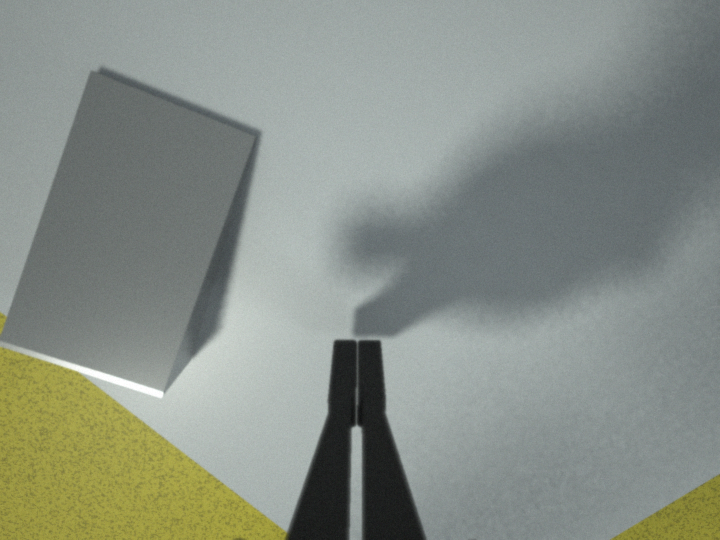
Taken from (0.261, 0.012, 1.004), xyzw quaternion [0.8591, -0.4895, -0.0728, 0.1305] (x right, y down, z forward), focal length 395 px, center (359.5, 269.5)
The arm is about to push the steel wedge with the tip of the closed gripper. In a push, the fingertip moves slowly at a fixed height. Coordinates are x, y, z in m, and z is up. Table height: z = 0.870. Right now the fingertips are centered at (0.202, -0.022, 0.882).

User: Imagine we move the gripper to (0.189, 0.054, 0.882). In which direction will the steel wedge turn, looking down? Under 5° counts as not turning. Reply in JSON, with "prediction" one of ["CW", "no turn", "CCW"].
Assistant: {"prediction": "no turn"}
